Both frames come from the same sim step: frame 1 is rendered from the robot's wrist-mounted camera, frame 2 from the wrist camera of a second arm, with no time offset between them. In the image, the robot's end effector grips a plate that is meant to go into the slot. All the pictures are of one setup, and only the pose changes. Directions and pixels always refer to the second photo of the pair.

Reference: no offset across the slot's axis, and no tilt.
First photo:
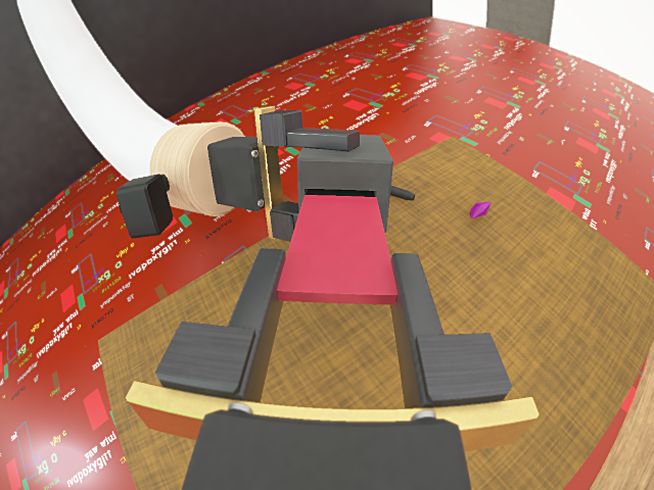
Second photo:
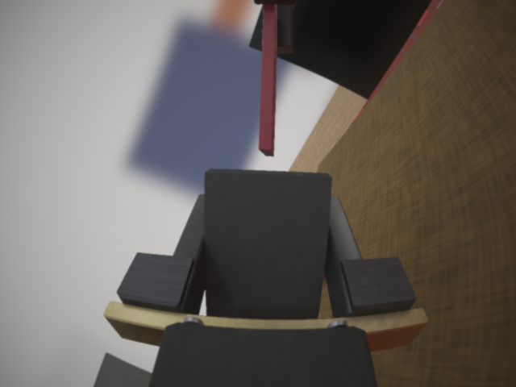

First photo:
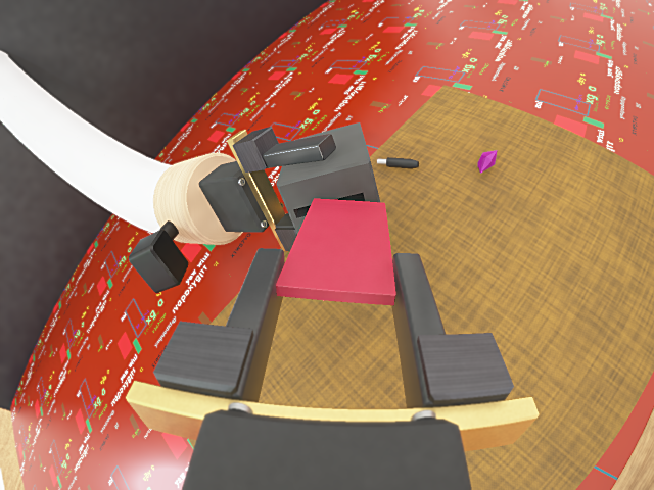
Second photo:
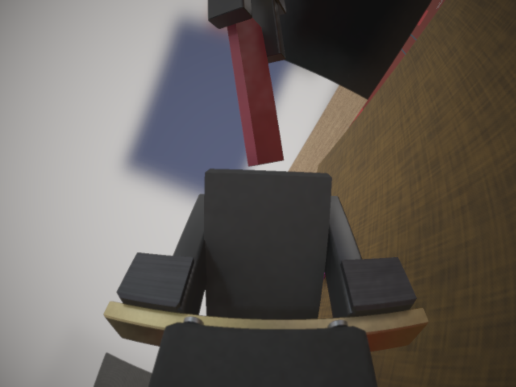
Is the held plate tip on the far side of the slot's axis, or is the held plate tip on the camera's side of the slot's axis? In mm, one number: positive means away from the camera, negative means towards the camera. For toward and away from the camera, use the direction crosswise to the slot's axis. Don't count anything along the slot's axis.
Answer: +11
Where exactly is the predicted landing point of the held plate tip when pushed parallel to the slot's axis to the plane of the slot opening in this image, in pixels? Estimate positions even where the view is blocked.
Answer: (268, 170)

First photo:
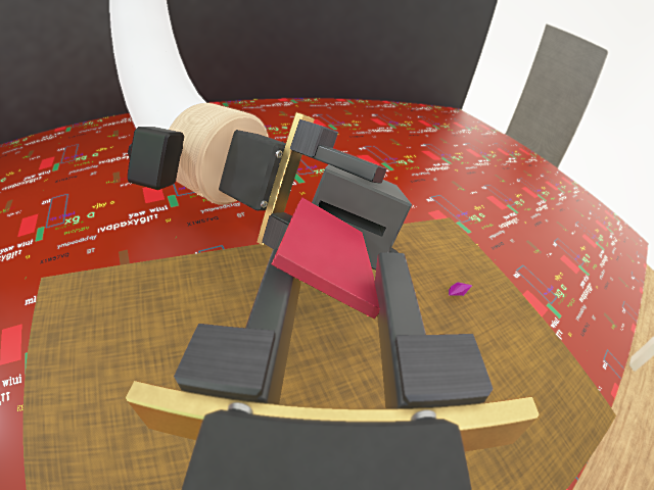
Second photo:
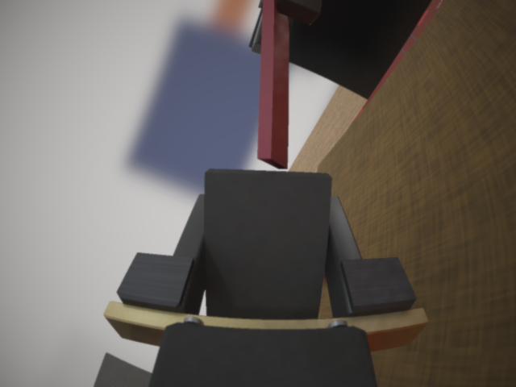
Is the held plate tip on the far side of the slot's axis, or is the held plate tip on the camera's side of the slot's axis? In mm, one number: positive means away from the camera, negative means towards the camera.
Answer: -10
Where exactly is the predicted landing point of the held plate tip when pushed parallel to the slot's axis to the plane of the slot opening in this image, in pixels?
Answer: (275, 170)

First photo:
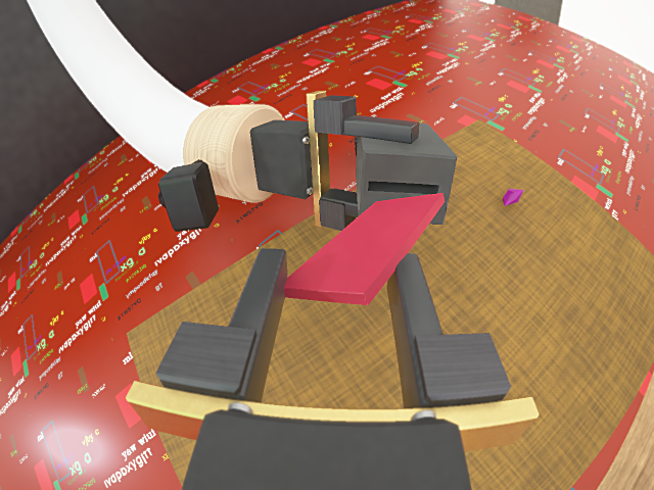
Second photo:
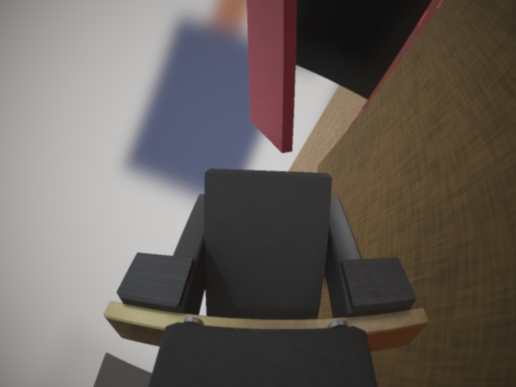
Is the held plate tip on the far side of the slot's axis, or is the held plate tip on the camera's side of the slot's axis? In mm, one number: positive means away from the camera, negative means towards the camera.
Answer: 0
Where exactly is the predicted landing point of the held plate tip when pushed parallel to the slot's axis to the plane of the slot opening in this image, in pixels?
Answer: (267, 170)
